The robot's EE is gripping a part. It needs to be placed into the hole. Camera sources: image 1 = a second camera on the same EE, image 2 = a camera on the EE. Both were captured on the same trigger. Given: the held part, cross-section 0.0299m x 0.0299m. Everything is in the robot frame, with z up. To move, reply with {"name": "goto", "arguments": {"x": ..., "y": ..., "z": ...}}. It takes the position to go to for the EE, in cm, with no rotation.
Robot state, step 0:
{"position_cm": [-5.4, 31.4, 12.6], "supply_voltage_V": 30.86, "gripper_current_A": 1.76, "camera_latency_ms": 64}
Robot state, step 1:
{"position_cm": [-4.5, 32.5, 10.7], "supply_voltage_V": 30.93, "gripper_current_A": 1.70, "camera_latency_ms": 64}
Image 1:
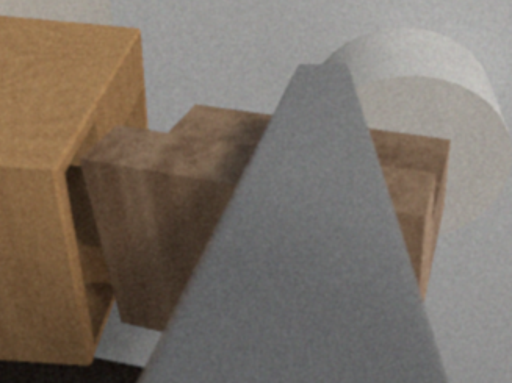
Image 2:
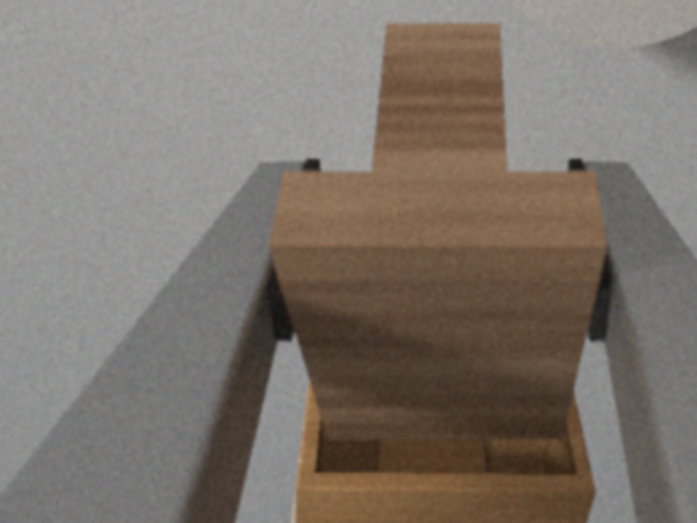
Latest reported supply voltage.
30.93 V
